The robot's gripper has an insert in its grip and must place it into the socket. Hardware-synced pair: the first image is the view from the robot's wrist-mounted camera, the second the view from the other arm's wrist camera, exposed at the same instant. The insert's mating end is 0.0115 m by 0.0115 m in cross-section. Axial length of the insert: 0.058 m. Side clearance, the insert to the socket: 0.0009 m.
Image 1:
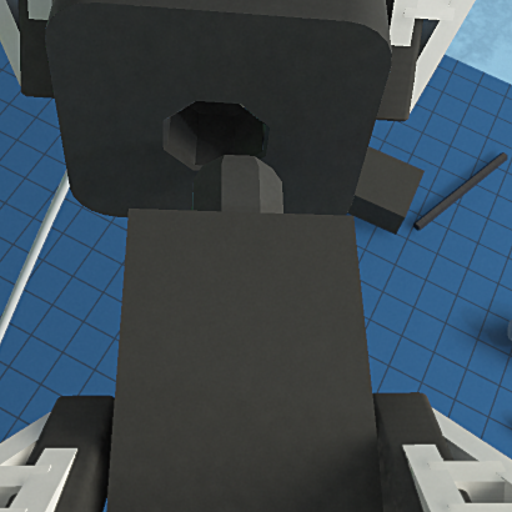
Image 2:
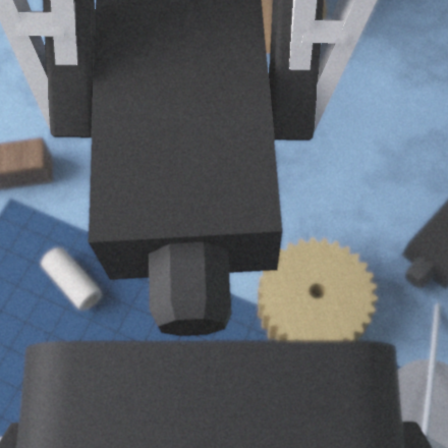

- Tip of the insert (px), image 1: (236, 175)
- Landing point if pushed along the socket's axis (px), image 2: (191, 367)
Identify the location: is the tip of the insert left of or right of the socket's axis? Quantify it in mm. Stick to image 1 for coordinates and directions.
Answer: Right, 3.0 mm
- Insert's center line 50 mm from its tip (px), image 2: (182, 41)
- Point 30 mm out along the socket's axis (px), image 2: (214, 166)
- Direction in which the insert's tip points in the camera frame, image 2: [0.05, 0.92, -0.39]
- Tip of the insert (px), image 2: (192, 327)
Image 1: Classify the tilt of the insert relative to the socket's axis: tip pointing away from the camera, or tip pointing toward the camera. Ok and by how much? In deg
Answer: Toward, 4 degrees
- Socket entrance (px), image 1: (215, 138)
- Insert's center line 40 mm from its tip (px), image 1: (240, 486)
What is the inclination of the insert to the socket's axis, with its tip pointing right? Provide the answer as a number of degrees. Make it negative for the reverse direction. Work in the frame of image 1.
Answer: -3
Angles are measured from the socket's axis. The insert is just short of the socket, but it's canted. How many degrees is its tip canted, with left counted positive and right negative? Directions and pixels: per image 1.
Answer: +3°
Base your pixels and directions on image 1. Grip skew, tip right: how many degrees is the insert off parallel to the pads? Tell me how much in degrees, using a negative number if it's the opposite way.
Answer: -1
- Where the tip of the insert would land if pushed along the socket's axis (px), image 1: (237, 144)
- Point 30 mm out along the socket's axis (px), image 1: (203, 336)
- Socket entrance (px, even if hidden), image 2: (213, 366)
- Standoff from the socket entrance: 5.5 mm
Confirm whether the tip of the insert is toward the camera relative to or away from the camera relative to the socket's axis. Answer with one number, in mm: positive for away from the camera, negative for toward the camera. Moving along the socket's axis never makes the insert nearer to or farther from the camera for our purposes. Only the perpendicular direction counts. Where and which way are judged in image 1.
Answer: 0.9
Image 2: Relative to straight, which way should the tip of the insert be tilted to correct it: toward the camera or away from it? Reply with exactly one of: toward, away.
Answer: away
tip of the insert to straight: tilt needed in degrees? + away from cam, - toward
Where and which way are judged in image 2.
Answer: +4°
